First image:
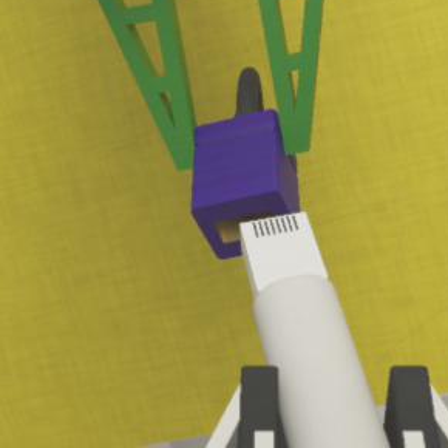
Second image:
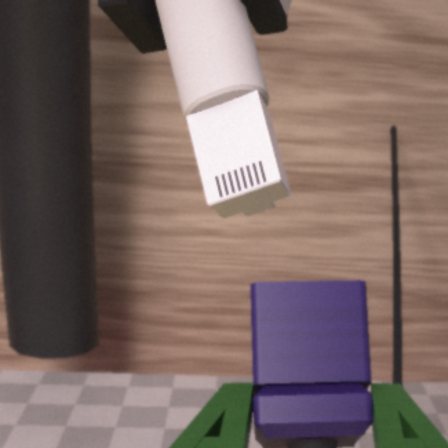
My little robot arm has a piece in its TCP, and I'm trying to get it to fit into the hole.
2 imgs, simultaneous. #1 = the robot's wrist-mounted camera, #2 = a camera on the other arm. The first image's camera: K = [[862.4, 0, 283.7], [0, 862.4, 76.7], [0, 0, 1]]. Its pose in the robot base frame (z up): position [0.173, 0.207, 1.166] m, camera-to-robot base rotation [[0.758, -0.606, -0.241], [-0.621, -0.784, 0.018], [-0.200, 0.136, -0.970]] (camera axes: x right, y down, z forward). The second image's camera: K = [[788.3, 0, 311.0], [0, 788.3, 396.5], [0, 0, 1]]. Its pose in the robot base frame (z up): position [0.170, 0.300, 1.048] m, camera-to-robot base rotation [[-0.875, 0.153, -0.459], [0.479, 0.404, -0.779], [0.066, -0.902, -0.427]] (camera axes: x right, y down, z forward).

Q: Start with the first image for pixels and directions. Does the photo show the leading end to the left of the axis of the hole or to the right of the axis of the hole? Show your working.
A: Leading end at [272, 229], hole at [247, 226]
Gap along the axis ≈ 11.8 mm
Pushed straight in, it lands at [271, 178]
Its miss has a component of 24.5 px to the right
Scale that way ≈ 5.22 px/mm
Offset = 24.5 / 5.22 = 4.7 mm
Final answer: Right
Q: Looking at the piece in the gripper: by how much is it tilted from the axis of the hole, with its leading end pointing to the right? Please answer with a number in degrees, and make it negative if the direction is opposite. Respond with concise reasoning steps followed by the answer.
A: Leading end at [272, 229]
30 mm back along its center line: [317, 377]
If it were straight, that would be at [278, 390]
The difference has a component of 38.6 px to the right
At about 6.66 px/mm, that's 38.6 / 6.66 = 5.8 mm
Its back end leans asin(5.8 / 30) = 11° that way, so its leading end points to the left
Final answer: -11
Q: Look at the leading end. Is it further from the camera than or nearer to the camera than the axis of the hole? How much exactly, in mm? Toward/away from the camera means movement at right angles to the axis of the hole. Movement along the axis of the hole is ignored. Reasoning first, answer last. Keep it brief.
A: The first image: leading end at [272, 229], hole at [247, 226]
The second image: leading end at [250, 200], hole at [306, 299]
Let g be the gap along the axis, d the offset away from the first image's camera, and s the offset to the right in the first image
s ≈ 4.7 mm
In the first image it looks 0.6 mm out along the axis: 0.79 g + 0.61 d - 0.01 s = 0.6
In the second image it looks 15.2 mm out along the axis: 0.95 g - 0.31 d - 0.07 s = 15.2
Solving: g = 11.7 mm, d = -14.1 mm
Final answer: 14.1 mm nearer
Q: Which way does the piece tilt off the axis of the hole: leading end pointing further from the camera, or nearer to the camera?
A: Further
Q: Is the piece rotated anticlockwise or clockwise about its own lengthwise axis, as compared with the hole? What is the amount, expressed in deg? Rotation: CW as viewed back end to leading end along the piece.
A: 17° clockwise
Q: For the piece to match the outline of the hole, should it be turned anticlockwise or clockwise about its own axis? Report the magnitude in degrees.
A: 17° anticlockwise
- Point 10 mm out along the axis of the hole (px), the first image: [247, 269]
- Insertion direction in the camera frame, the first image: [-0.04, -0.68, 0.74]
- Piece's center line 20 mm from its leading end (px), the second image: [220, 83]
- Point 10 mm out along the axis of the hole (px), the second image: [303, 242]
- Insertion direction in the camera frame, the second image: [0.04, 0.98, -0.19]
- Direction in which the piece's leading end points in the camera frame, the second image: [0.25, 0.96, -0.16]
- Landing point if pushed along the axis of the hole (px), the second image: [252, 274]
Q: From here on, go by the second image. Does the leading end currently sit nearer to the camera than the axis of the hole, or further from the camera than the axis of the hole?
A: Nearer
